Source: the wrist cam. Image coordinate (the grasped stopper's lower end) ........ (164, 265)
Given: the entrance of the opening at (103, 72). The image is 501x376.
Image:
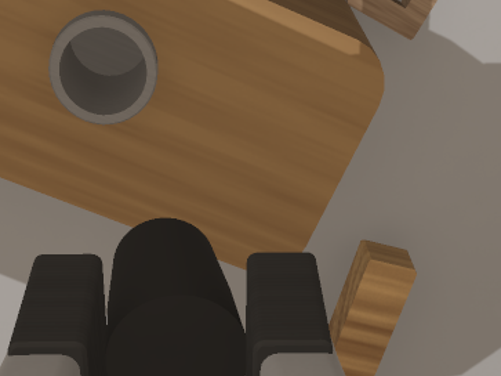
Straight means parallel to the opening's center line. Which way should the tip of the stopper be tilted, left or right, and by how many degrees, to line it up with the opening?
Right, 4 degrees
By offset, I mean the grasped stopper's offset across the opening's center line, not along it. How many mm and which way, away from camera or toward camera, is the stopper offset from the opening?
5 mm away from the camera.
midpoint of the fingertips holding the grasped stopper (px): (176, 338)
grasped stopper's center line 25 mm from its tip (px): (175, 343)
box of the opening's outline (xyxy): [59, 27, 146, 115]
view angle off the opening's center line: 17°
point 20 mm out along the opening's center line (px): (98, 101)
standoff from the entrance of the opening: 80 mm
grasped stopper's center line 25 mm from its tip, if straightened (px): (163, 344)
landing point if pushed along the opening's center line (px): (165, 103)
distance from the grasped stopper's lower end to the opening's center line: 15 mm
